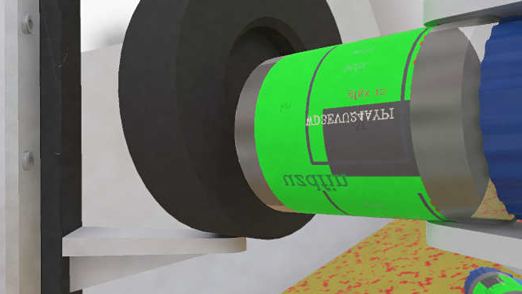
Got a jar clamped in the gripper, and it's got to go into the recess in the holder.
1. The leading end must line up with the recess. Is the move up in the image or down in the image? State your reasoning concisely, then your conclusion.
Leading end at (279, 134), recess at (275, 95)
Gap along the axis ≈ 11.7 mm
Pushed straight in, it lands at (238, 136)
Its miss has a component of 38.1 px down in the image
Scale that way ≈ 4.04 px/mm
Offset = 38.1 / 4.04 = 9.4 mm
Answer: up
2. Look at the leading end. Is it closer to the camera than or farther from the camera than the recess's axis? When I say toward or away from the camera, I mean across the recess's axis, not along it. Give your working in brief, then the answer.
Leading end at (279, 134), recess at (275, 95)
Gap along the axis ≈ 11.7 mm
Pushed straight in, it lands at (238, 136)
Its miss has a component of 39.2 px closer to the camera
Scale that way ≈ 2.48 px/mm
Offset = 39.2 / 2.48 = 15.8 mm
Answer: closer
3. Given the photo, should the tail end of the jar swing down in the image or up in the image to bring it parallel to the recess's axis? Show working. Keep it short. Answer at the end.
Leading end at (279, 134)
30 mm back along its center line: (412, 125)
If it were straight, that would be at (415, 130)
The difference has a component of 5.2 px up in the image
At about 5.47 px/mm, that's 5.2 / 5.47 = 1.0 mm
Its tail end leans asin(1.0 / 30) = 2° that way, so its leading end points down in the image
Answer: down
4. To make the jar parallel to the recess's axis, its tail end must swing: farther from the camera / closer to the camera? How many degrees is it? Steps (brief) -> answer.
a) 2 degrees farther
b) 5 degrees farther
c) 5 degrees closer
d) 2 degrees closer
Leading end at (279, 134)
30 mm back along its center line: (412, 125)
If it were straight, that would be at (415, 130)
The difference has a component of 2.7 px closer to the camera
At about 2.32 px/mm, that's 2.7 / 2.32 = 1.2 mm
Its tail end leans asin(1.2 / 30) = 2° that way, so its leading end points farther from the camera
Answer: a
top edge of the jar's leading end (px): (273, 68)
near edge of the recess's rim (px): (230, 96)
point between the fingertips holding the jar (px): (433, 122)
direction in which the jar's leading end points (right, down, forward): [-0.65, 0.05, 0.76]
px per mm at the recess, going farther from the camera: 2.3
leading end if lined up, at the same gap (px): (315, 91)
